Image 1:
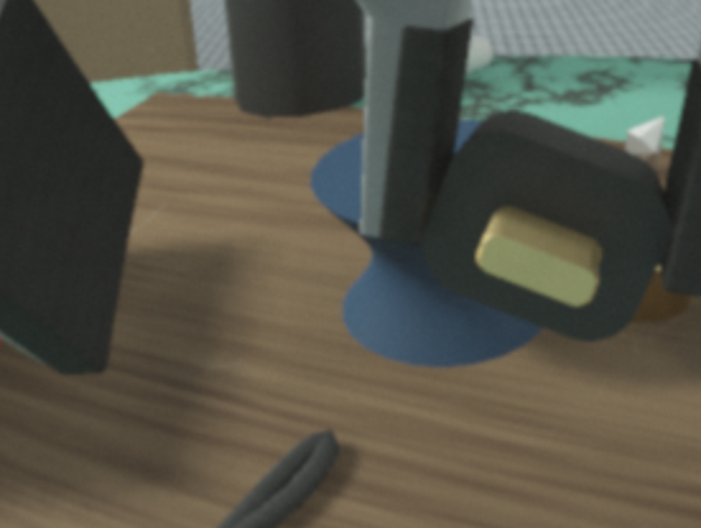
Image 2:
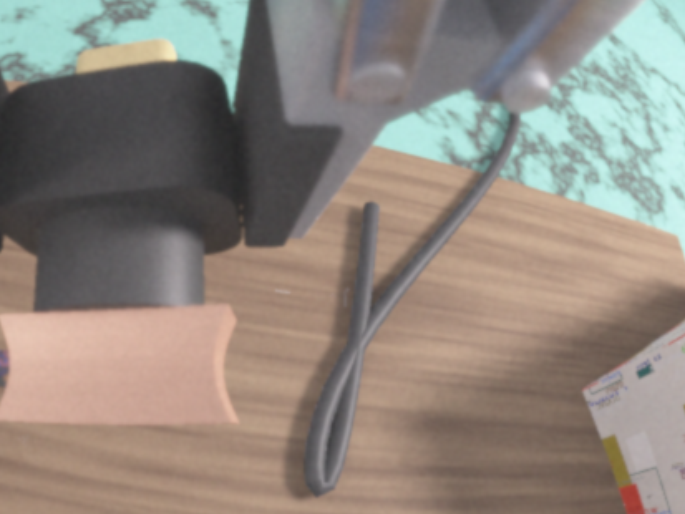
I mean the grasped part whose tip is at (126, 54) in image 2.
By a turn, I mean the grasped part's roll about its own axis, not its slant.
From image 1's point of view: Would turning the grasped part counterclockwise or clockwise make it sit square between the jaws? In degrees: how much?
12° counterclockwise
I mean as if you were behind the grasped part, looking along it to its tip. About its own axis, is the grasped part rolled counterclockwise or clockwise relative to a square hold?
Counterclockwise
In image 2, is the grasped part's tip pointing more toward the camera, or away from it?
Away
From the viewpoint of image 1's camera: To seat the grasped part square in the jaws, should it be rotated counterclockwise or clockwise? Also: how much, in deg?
12° counterclockwise
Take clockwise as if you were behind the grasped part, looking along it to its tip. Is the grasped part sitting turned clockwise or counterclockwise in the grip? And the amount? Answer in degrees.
12° counterclockwise
